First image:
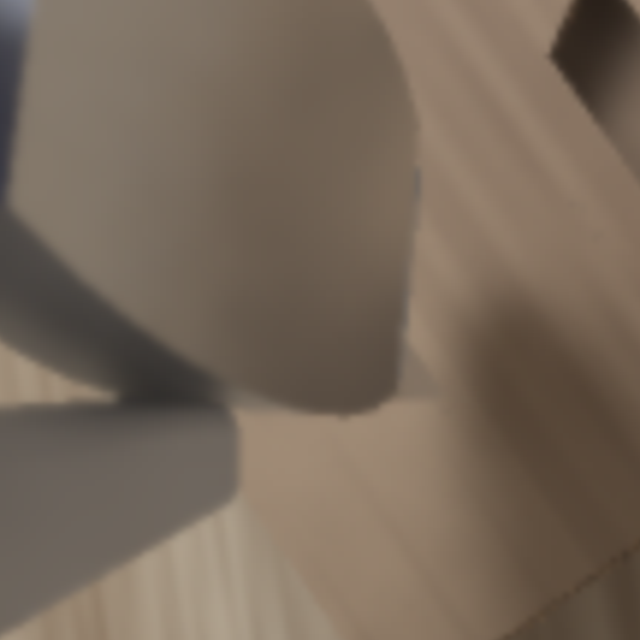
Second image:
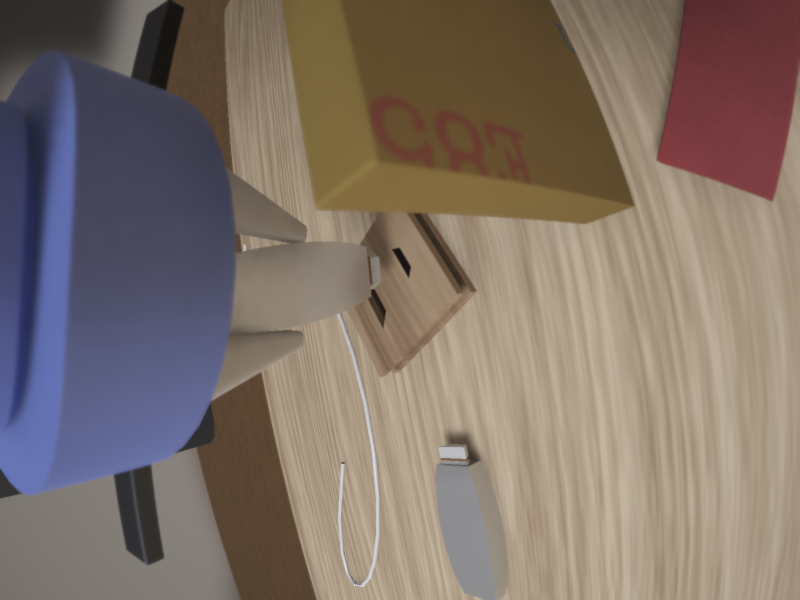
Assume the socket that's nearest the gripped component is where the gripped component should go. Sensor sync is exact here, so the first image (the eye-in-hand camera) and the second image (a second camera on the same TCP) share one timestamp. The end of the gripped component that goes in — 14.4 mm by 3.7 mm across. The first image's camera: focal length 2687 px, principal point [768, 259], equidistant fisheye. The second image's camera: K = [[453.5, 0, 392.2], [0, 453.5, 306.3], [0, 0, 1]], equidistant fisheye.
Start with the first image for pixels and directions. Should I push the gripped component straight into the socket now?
Not yet. Swing the gripped component's tail end 5° to the right and 4° toward the bottom of the picture, pivoting on its tip. Roll it 39° anticlockwise, as seen from its tail end. Move the gripped component 3.3 mm to the left and 2.7 mm toward the bottom of the picture. Then slide it straight in.
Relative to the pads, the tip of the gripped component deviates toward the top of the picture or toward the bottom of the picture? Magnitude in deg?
11° down
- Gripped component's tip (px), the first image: [386, 275]
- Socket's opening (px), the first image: [364, 328]
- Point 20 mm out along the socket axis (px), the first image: [306, 302]
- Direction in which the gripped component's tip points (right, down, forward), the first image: [0.13, 0.18, 0.98]
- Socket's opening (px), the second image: [402, 260]
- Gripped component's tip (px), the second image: [377, 269]
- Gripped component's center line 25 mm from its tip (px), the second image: [323, 278]
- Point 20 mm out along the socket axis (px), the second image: [359, 262]
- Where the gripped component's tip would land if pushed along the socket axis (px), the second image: [397, 268]
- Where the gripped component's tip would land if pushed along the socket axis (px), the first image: [411, 289]
